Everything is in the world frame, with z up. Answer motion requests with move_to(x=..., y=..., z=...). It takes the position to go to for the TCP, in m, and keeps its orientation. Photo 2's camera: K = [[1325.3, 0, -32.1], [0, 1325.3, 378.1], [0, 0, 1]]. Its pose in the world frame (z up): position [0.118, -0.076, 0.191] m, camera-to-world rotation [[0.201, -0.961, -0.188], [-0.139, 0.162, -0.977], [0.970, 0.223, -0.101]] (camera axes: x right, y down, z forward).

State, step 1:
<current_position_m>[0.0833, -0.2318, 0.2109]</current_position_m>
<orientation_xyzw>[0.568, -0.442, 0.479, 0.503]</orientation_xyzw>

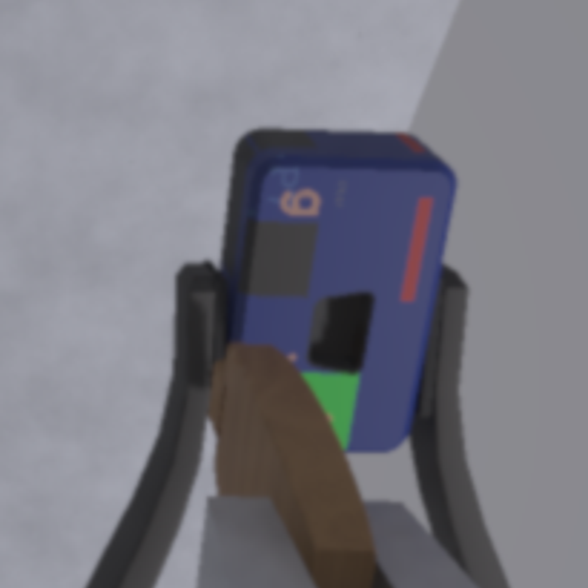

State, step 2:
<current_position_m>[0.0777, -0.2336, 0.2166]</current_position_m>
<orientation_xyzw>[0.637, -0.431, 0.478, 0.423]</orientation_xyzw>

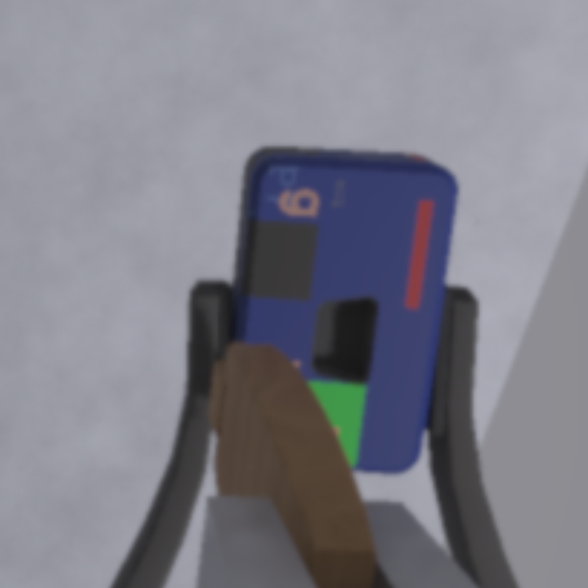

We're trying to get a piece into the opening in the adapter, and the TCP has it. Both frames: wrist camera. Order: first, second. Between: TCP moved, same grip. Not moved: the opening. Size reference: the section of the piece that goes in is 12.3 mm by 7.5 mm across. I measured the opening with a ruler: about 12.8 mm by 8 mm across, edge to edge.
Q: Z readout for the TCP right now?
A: 0.2166
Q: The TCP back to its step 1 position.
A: move_to(x=0.0833, y=-0.2318, z=0.2109)
